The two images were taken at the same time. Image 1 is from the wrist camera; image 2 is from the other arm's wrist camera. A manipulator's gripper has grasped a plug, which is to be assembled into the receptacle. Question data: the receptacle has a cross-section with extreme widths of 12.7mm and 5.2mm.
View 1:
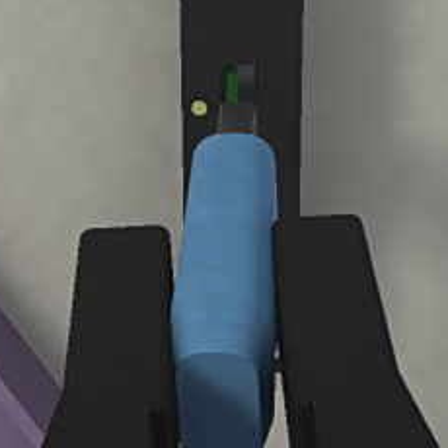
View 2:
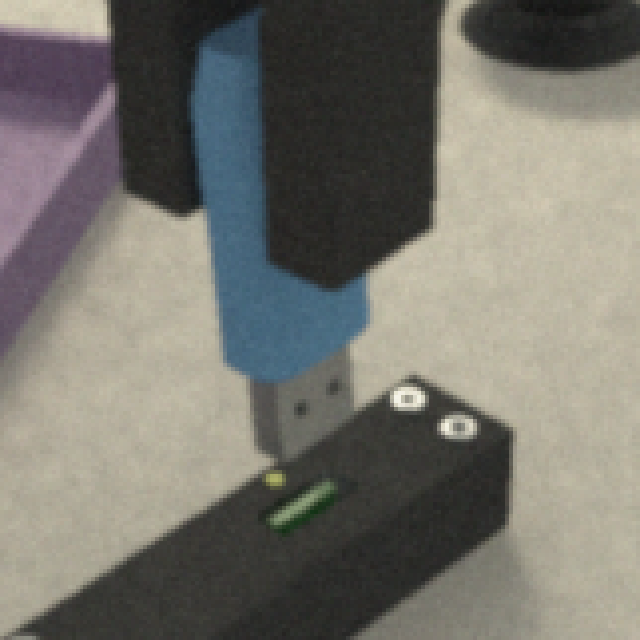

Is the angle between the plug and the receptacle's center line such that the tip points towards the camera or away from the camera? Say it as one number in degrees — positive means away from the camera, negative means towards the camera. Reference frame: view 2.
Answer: -3

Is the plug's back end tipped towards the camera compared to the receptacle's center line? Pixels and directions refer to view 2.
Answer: no

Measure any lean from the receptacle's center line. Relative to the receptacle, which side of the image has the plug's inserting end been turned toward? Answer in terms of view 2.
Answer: Right

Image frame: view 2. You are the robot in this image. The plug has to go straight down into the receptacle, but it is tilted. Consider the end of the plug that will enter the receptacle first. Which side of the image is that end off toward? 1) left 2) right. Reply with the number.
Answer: 2

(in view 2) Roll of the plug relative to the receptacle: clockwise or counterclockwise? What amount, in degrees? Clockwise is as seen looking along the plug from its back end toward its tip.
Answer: 3° counterclockwise

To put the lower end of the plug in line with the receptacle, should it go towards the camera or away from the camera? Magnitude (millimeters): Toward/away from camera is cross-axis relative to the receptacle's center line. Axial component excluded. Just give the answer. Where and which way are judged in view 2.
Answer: 0.3 mm towards

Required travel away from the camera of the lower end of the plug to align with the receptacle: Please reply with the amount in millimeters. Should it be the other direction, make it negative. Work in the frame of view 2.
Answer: -0.3

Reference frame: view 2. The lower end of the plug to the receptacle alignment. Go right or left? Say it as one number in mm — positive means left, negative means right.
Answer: 0.0

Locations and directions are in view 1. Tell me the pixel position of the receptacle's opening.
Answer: [239, 107]

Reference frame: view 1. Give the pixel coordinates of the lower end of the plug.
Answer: [240, 143]

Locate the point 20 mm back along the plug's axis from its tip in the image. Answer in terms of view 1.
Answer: [233, 234]

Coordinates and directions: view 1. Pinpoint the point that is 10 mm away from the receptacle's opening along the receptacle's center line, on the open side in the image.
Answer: [241, 145]

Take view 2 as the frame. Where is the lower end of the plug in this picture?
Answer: [306, 434]

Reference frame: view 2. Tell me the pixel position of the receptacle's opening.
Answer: [307, 501]

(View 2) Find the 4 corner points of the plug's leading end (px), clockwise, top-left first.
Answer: [254, 452], [326, 402], [356, 415], [284, 466]

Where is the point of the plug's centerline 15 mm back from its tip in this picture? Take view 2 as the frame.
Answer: [295, 319]

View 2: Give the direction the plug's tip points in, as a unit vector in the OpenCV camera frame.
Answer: [0.08, 0.78, 0.62]

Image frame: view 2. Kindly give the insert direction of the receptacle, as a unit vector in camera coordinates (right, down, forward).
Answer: [0.02, 0.74, 0.67]

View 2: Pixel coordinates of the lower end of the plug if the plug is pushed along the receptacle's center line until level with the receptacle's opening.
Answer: [308, 499]

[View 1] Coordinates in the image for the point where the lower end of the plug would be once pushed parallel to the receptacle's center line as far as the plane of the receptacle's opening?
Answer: [237, 105]

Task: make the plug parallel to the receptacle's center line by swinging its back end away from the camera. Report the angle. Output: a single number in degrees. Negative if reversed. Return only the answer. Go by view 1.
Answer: 1

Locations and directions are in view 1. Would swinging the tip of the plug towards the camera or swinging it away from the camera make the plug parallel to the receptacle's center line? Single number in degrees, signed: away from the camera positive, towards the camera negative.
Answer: -1
